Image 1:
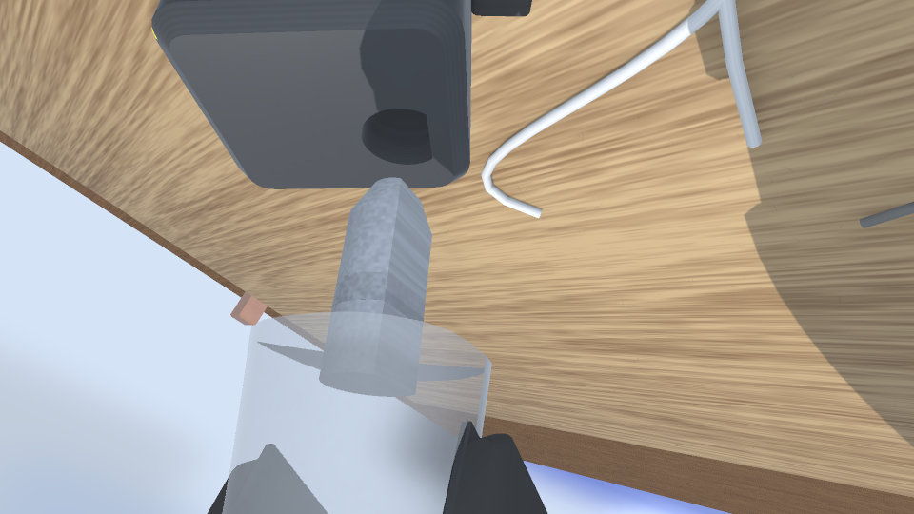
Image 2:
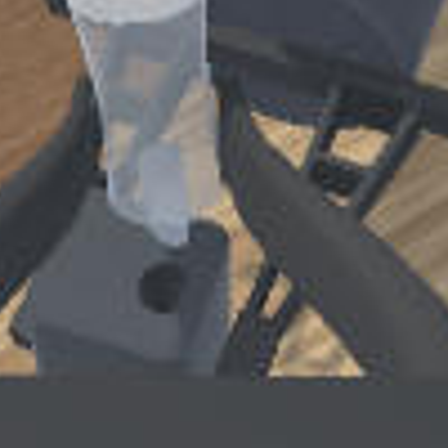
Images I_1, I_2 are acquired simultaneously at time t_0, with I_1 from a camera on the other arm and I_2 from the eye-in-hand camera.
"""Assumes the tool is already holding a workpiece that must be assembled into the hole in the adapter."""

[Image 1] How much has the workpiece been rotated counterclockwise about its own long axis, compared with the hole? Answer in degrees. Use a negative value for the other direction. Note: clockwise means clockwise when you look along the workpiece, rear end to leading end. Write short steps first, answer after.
Across its leading end, its midline runs from (380, 195) to (415, 189)
Matched to the hole, that would run from (378, 191) to (418, 192)
So it's rolled about 21° counterclockwise
Answer: 21
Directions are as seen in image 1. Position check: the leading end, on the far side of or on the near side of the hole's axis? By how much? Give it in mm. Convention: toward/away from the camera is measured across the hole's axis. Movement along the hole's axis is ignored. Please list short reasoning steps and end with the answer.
Image 1: leading end at (398, 192), hole at (403, 138)
Image 2: leading end at (175, 232), hole at (164, 287)
Let g be the gap along the axis, d the offset away from image 1's camera, and s the offset to the right in image 1
s ≈ -0.1 mm
In image 1 it looks 5.7 mm out along the axis: 0.77 g + 0.64 d = 5.7
In image 2 it looks 9.4 mm out along the axis: 0.54 g - 0.69 d - 0.47 s = 9.4
Solving: g = 11.3 mm, d = -4.7 mm
Answer: Near side, 4.7 mm
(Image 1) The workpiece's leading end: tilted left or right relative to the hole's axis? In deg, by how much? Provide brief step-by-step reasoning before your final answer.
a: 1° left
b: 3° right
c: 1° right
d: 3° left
Leading end at (398, 192)
20 mm back along its center line: (371, 378)
If it were straight, that would be at (381, 376)
The difference has a component of 10.2 px left
At about 11.15 px/mm, that's 10.2 / 11.15 = 0.9 mm
Its rear end leans asin(0.9 / 20) = 3° that way, so its leading end points right
Answer: b
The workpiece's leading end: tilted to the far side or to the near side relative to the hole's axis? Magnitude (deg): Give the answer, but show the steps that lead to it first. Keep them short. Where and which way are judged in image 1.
Leading end at (398, 192)
20 mm back along its center line: (371, 378)
If it were straight, that would be at (381, 376)
The difference has a component of 2.8 px to the far side
At about 3.01 px/mm, that's 2.8 / 3.01 = 0.9 mm
Its rear end leans asin(0.9 / 20) = 3° that way, so its leading end points to the near side
Answer: Near side, 3°
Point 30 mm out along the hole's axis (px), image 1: (382, 376)
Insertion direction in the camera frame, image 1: [0.03, -0.88, 0.48]
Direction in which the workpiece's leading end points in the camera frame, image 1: [0.08, -0.89, 0.44]
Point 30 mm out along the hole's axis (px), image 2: (159, 187)
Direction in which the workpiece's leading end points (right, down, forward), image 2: [0.09, 0.74, 0.67]
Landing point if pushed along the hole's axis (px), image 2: (177, 268)
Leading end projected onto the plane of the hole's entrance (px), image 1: (405, 112)
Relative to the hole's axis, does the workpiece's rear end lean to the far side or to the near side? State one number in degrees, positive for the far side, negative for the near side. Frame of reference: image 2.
-1
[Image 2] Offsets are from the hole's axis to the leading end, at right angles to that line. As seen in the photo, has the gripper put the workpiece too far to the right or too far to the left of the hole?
It has put it too far to the right.
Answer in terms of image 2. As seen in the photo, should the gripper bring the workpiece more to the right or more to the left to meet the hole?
It should bring it more to the left.
